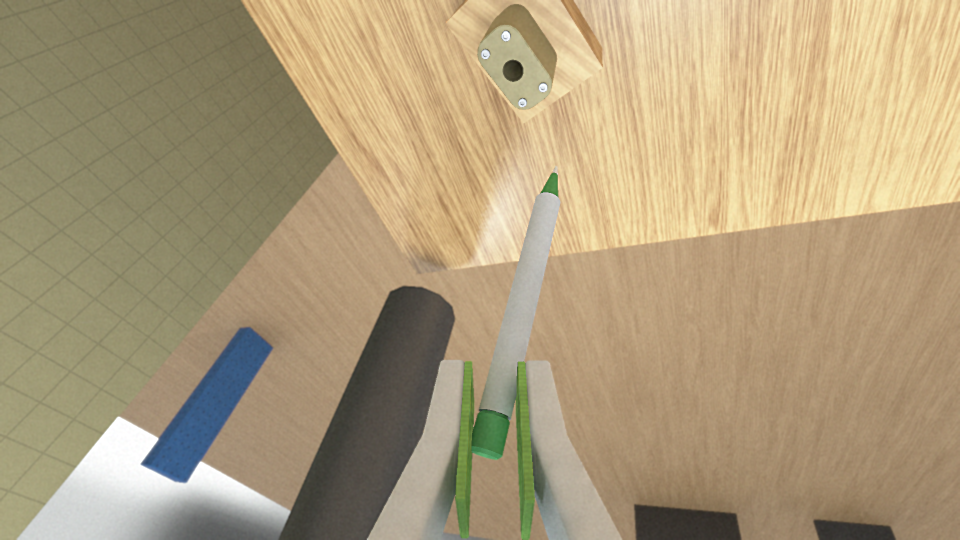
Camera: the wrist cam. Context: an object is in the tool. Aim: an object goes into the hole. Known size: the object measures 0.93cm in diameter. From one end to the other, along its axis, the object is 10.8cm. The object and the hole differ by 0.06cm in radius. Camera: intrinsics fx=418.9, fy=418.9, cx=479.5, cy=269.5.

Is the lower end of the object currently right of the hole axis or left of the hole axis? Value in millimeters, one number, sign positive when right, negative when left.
28.1

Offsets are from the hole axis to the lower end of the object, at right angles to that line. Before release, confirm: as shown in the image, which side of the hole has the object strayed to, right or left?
Right

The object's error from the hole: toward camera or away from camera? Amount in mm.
Away from camera, 6.4 mm.

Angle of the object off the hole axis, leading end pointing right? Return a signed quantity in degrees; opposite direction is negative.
3

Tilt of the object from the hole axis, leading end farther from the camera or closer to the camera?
closer

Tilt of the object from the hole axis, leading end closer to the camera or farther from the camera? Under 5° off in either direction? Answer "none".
closer

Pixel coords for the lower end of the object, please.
(556, 166)

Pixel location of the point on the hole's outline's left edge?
(502, 68)

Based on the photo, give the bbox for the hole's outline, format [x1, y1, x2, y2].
[502, 59, 523, 81]

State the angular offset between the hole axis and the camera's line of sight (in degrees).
21

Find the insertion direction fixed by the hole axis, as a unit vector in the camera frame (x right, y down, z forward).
[0.19, -0.70, 0.68]

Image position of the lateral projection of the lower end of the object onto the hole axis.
(488, 135)
